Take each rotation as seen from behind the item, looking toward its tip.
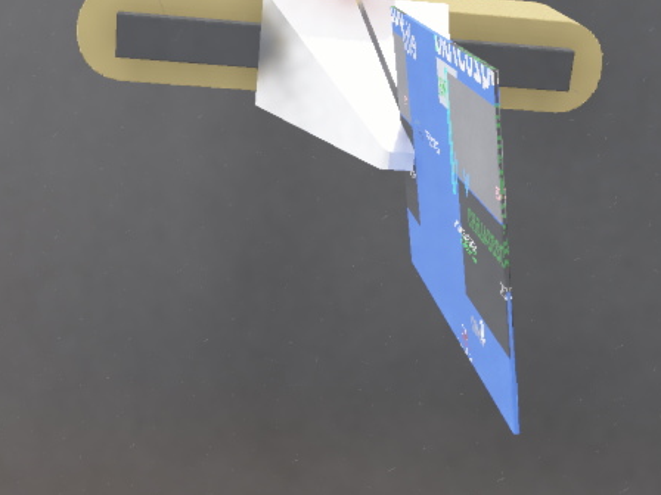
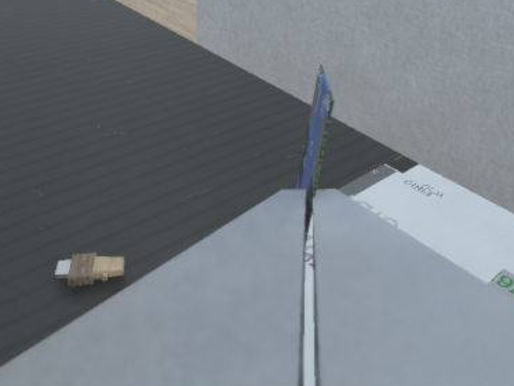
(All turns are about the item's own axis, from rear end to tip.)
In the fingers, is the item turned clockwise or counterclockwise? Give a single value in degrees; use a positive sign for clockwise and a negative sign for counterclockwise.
11
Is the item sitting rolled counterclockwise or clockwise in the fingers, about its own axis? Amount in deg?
11° clockwise
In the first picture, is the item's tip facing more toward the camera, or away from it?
Toward
